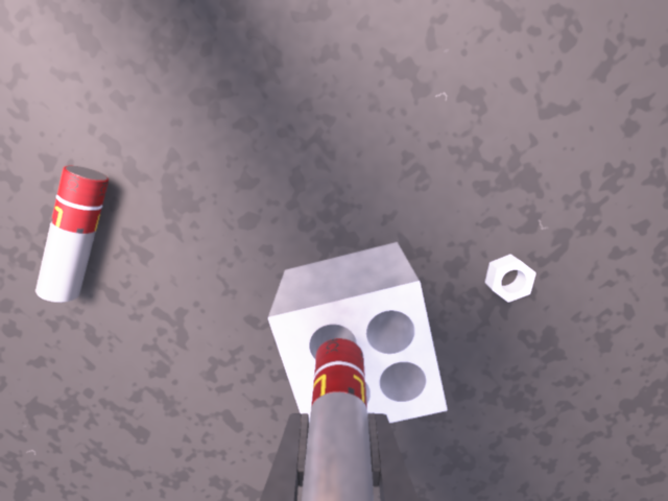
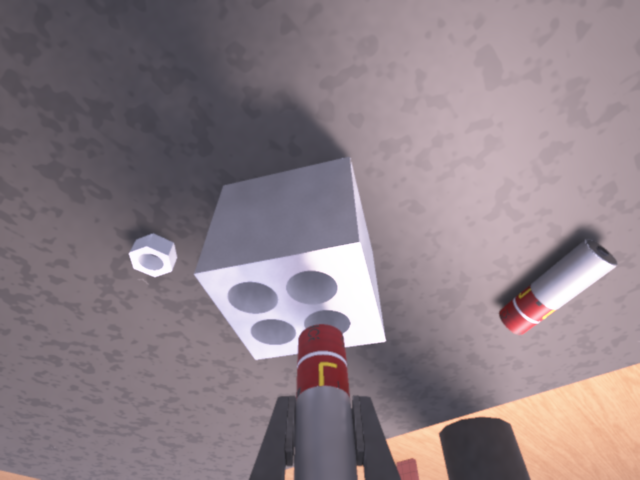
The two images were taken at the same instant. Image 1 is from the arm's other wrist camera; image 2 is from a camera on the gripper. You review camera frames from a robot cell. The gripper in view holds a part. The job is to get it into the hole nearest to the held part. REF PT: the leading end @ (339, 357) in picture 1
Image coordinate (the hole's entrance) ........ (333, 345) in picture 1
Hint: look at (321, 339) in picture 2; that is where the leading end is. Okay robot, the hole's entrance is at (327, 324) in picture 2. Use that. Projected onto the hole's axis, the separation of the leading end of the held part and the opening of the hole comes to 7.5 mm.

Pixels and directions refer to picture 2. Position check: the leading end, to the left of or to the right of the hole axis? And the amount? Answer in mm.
Left, 3 mm
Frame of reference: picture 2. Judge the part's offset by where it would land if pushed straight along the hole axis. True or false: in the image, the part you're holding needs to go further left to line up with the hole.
False
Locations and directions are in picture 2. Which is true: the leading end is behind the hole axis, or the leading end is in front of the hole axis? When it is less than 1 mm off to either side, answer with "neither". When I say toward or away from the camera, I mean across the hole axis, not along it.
neither
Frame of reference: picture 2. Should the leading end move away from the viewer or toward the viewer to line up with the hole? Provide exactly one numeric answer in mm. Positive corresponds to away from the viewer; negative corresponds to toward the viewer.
0
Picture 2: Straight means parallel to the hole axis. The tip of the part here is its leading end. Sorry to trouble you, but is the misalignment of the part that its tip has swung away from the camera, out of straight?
Yes
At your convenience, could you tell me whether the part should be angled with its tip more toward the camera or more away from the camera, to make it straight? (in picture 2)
Toward
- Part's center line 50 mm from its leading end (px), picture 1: (337, 482)
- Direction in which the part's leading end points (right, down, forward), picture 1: [0.02, -0.42, 0.91]
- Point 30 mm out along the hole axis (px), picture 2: (328, 395)
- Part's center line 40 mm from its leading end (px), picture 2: (324, 441)
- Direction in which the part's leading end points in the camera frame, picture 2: [-0.02, -0.56, 0.83]
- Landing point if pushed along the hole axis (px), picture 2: (321, 323)
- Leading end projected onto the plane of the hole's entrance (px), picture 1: (339, 346)
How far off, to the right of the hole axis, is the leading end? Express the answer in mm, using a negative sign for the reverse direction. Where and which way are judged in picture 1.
3
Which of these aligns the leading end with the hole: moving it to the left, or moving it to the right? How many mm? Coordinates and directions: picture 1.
Left, 3 mm
